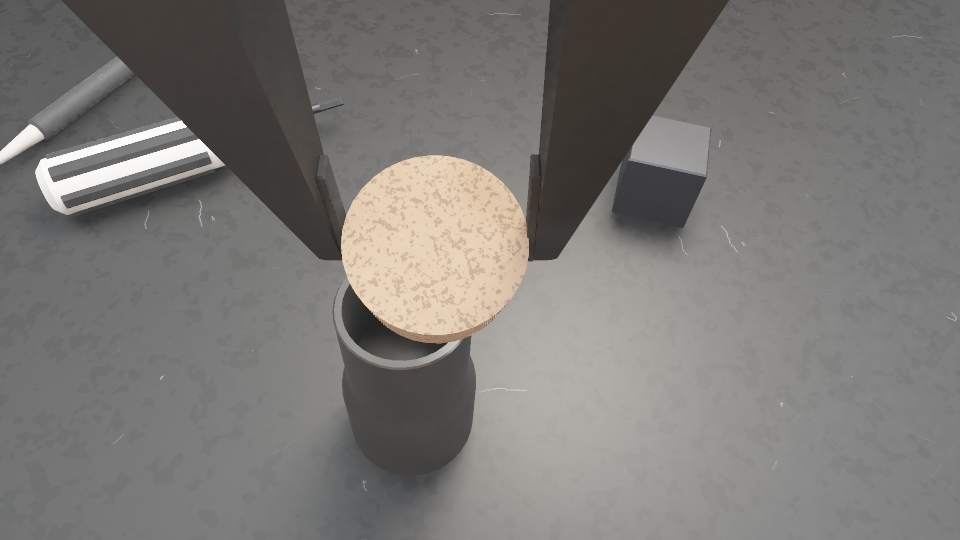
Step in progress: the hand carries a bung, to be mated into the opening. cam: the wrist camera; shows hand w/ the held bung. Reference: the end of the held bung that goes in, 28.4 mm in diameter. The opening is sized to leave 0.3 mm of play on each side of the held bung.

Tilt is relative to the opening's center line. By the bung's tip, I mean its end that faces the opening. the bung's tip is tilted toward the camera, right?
no

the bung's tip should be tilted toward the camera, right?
yes

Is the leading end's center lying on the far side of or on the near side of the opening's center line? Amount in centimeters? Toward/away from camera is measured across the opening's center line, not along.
Near side, 1.1 cm

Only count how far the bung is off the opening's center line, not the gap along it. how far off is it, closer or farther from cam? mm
closer, 11 mm

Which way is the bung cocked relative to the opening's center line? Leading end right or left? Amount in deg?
Right, 1.2°
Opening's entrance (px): (403, 305)
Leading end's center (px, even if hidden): (436, 283)
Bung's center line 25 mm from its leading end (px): (436, 247)
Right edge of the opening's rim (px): (464, 302)
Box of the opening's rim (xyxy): [341, 256, 464, 360]
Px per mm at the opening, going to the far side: 3.6
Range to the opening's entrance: 16.4 cm
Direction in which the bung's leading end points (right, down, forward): [-0.05, 0.26, 0.97]
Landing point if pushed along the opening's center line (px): (437, 343)
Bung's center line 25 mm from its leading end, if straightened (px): (436, 201)
